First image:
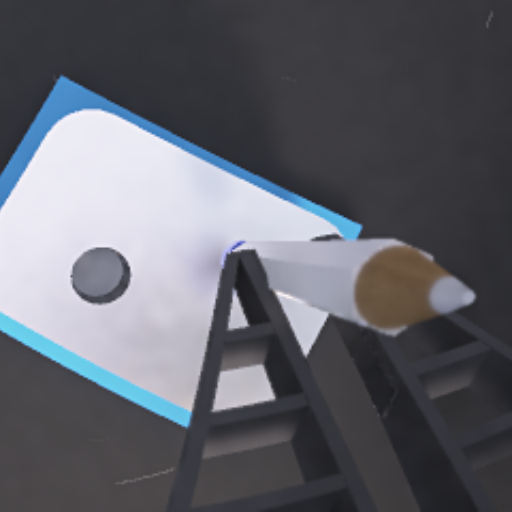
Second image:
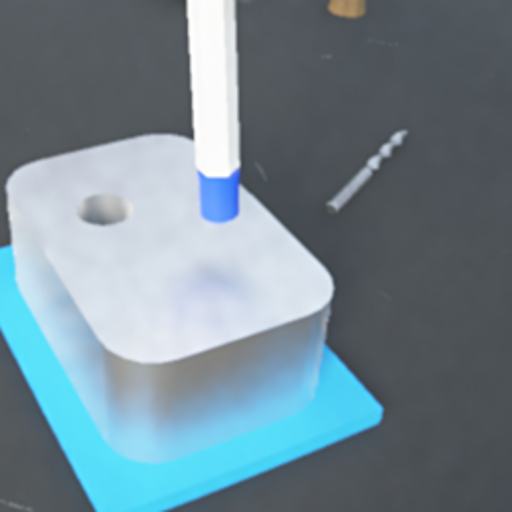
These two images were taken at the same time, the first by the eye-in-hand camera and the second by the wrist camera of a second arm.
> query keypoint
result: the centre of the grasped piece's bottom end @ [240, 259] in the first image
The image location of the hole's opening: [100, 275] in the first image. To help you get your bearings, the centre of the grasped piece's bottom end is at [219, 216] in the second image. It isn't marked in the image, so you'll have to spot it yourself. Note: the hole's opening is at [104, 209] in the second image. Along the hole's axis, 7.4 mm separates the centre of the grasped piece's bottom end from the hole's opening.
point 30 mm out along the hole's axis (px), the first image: [108, 283]
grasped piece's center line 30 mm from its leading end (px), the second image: [214, 67]
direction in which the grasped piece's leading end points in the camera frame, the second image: [0.05, 0.81, 0.58]
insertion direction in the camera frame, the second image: [-0.02, 0.79, 0.62]
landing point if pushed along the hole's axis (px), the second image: [218, 248]
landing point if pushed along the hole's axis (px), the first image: [232, 259]
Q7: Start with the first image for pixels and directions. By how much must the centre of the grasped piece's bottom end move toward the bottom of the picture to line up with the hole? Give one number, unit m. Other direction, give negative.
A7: 0.001
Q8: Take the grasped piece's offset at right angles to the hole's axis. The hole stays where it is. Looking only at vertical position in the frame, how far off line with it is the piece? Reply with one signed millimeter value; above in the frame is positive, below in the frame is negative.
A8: +1 mm
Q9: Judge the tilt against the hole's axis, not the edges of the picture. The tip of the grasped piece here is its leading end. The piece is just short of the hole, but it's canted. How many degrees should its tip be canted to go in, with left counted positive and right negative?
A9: +4.9°
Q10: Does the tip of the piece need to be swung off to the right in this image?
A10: No.
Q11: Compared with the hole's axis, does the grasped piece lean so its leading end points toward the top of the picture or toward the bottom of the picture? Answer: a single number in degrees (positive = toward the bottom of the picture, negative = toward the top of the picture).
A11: -0.2
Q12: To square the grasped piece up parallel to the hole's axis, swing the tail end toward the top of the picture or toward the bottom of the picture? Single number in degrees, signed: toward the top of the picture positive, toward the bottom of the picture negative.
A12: 0.2
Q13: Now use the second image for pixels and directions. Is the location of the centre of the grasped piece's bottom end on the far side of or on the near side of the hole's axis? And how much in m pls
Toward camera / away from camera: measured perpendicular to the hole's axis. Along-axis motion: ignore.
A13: near side, 0.013 m
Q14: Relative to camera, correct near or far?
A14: Far
